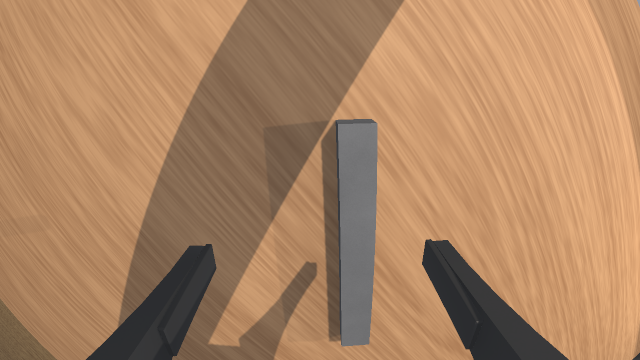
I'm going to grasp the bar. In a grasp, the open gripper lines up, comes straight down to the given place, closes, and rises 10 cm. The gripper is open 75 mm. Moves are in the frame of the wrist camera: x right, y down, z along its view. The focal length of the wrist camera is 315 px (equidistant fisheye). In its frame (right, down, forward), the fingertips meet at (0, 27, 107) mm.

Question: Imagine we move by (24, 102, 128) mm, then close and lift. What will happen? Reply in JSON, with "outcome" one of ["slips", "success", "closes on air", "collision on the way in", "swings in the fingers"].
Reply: {"outcome": "success"}

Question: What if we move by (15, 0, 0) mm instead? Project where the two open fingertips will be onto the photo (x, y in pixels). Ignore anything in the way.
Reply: (254, 258) and (460, 249)

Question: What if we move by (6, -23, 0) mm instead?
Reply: (227, 193) and (439, 188)
